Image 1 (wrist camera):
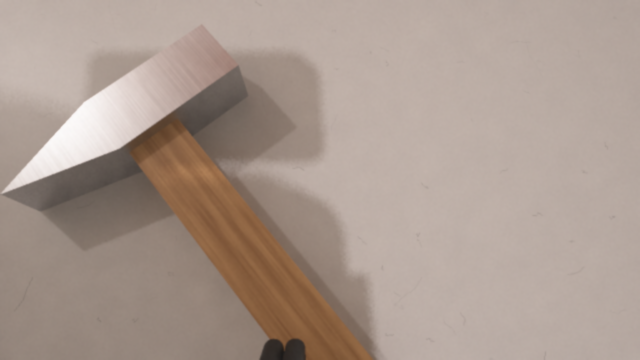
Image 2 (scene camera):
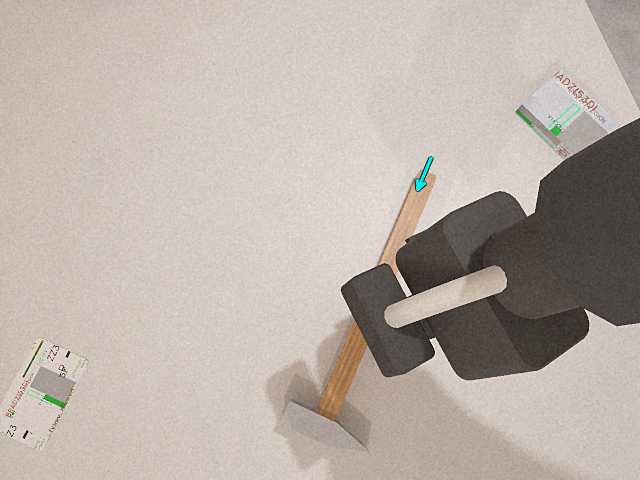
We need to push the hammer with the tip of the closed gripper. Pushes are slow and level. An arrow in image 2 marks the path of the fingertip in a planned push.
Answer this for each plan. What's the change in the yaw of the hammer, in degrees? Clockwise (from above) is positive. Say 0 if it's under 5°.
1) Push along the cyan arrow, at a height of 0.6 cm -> 0
